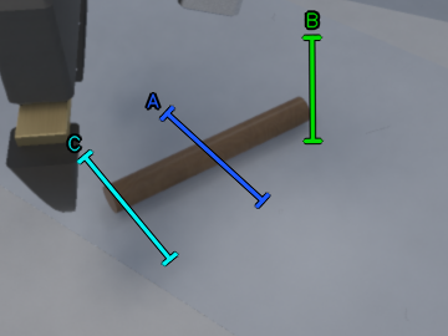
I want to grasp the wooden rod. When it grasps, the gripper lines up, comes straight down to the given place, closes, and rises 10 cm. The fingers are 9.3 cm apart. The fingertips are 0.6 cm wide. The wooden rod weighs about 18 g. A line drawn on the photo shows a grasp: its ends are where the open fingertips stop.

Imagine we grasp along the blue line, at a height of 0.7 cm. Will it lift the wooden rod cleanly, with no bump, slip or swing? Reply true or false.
true
